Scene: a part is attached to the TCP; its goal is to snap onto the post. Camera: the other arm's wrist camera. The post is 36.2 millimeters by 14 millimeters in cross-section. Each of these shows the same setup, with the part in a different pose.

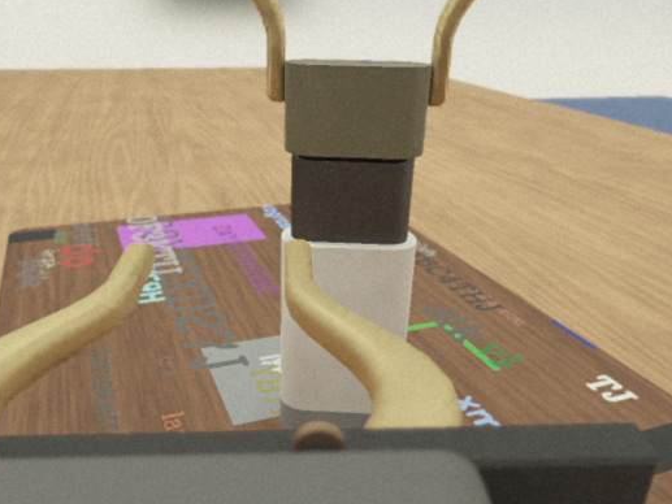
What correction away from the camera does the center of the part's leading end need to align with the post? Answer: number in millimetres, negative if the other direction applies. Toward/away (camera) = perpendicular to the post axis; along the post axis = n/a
0

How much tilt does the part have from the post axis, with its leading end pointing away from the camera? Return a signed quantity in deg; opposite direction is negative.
0

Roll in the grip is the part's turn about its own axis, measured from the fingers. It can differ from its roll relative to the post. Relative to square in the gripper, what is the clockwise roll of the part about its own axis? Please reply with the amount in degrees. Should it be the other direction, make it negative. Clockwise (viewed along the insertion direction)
0

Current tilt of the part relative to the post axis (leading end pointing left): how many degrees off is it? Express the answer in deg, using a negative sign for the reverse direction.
0

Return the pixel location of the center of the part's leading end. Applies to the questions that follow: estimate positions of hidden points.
x=353, y=150

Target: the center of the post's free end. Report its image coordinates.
x=352, y=157

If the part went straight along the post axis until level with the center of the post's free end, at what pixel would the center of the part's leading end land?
x=352, y=157

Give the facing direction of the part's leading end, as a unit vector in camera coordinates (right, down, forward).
[-0.02, 0.92, 0.40]

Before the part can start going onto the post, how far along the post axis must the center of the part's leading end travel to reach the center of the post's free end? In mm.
2 mm

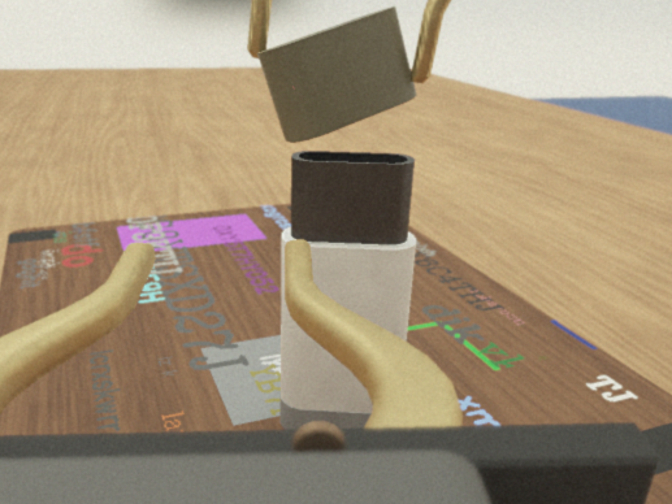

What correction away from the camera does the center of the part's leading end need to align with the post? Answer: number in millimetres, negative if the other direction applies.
2

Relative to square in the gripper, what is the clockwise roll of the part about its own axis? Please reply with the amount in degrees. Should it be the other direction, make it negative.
-26

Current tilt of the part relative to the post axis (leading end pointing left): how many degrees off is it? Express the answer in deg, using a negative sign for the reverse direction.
-19

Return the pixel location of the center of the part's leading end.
x=351, y=117

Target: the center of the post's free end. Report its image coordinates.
x=352, y=157

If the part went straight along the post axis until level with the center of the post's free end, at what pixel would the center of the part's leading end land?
x=349, y=158

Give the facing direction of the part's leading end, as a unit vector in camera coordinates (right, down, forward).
[0.30, 0.88, 0.36]

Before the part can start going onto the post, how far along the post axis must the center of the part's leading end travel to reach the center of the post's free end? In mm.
12 mm

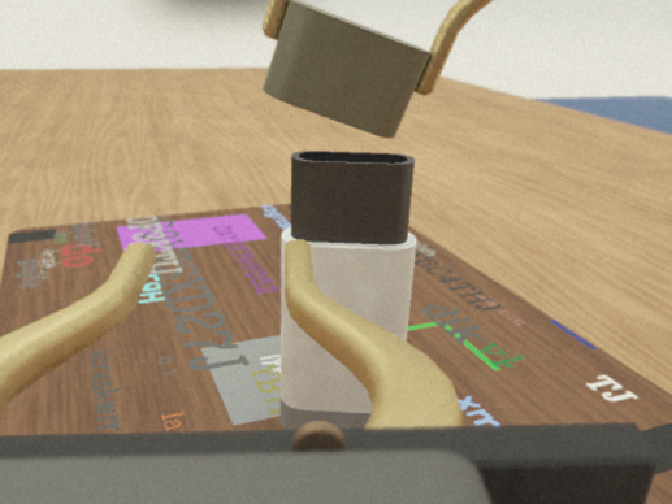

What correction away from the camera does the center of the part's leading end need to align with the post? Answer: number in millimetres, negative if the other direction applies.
0

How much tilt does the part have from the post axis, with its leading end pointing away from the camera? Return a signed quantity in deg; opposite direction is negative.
1

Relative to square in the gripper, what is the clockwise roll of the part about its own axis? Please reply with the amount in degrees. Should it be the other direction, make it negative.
0

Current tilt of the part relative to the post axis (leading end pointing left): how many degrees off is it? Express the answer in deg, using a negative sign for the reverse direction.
18

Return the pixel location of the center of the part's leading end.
x=329, y=112

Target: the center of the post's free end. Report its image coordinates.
x=352, y=157

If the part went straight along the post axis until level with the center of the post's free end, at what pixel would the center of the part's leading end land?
x=327, y=155

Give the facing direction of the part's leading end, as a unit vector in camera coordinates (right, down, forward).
[-0.33, 0.85, 0.41]

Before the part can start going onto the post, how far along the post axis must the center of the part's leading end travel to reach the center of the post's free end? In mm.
13 mm

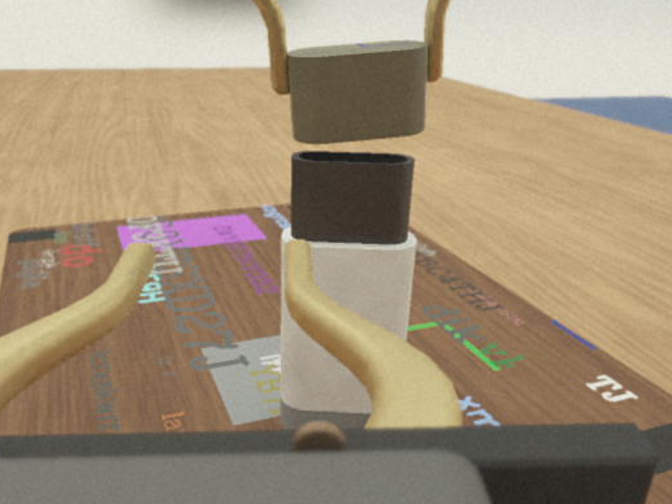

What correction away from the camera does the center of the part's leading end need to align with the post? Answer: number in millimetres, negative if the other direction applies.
-10

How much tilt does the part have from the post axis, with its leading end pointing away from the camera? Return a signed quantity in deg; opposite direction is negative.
5

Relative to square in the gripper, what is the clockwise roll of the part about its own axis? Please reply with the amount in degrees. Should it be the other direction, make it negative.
0

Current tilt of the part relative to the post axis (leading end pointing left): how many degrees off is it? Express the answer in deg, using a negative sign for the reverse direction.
-4

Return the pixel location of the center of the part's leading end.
x=358, y=132

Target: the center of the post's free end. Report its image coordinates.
x=352, y=157

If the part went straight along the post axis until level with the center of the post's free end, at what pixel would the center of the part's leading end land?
x=357, y=149

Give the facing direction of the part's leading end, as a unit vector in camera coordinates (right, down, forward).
[0.06, 0.88, 0.47]

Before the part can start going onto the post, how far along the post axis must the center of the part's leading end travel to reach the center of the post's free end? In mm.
5 mm

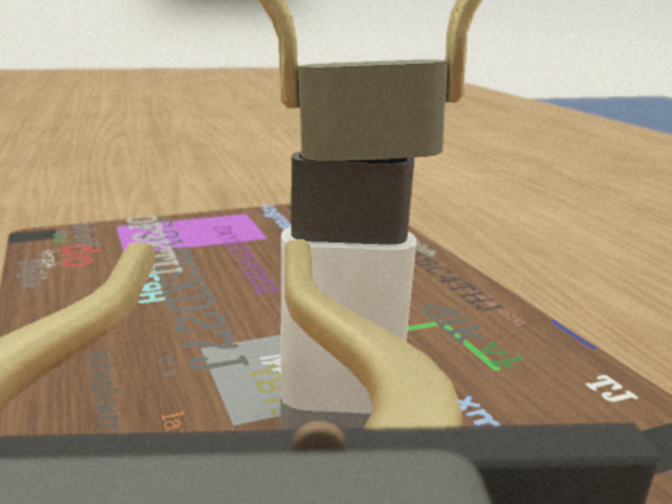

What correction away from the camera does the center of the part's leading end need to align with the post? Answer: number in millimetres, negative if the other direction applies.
3

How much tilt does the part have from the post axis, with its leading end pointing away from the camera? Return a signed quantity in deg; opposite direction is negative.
-2

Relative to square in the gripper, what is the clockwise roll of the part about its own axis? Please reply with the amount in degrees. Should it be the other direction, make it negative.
-3

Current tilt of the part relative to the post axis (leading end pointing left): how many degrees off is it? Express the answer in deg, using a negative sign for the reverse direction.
-3

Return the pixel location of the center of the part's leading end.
x=371, y=153

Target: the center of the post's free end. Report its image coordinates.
x=352, y=157

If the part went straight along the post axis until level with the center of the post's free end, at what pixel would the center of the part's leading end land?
x=371, y=160

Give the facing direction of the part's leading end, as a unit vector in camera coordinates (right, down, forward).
[0.04, 0.93, 0.36]

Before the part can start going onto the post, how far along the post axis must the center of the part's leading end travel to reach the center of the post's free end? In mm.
2 mm

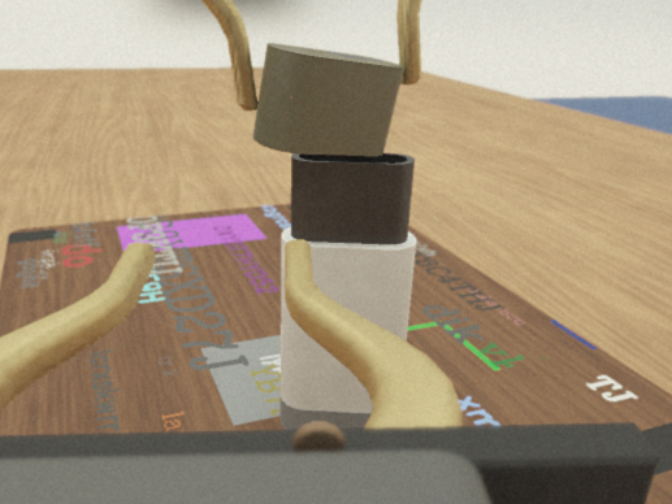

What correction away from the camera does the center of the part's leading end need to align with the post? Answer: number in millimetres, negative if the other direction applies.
7

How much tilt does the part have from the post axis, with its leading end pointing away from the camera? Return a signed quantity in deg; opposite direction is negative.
0

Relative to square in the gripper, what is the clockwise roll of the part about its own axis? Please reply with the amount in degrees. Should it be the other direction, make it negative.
-15

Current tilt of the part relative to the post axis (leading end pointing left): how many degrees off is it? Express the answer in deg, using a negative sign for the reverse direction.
9

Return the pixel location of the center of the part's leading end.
x=320, y=145

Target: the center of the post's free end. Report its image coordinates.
x=352, y=157

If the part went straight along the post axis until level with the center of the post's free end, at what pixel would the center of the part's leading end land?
x=319, y=161

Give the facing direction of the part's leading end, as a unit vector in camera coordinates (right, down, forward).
[-0.18, 0.90, 0.40]

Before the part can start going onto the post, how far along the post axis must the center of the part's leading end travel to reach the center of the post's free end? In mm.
5 mm

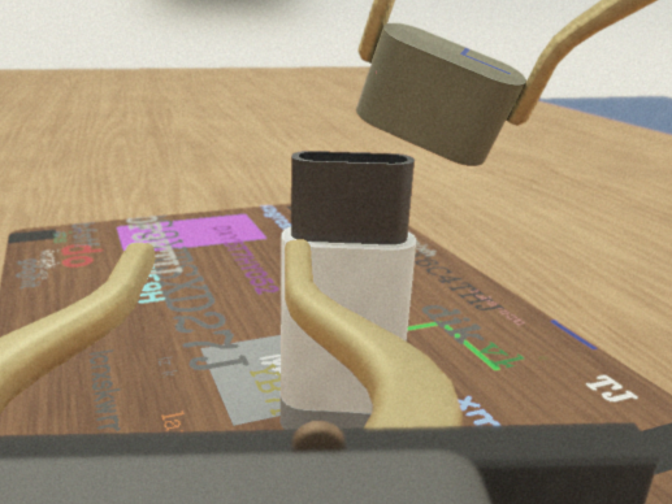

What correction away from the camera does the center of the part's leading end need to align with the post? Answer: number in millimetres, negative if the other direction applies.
-4

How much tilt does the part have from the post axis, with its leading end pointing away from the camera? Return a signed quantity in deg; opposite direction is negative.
14

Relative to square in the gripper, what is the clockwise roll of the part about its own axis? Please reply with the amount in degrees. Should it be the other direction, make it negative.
0

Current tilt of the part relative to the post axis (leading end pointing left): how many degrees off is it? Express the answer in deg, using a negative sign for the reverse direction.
16

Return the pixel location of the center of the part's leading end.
x=420, y=133

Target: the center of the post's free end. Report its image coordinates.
x=352, y=157

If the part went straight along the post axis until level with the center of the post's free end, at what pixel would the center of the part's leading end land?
x=417, y=157

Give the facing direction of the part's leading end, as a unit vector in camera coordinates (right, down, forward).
[-0.25, 0.75, 0.61]

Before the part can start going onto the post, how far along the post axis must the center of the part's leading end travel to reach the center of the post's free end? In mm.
7 mm
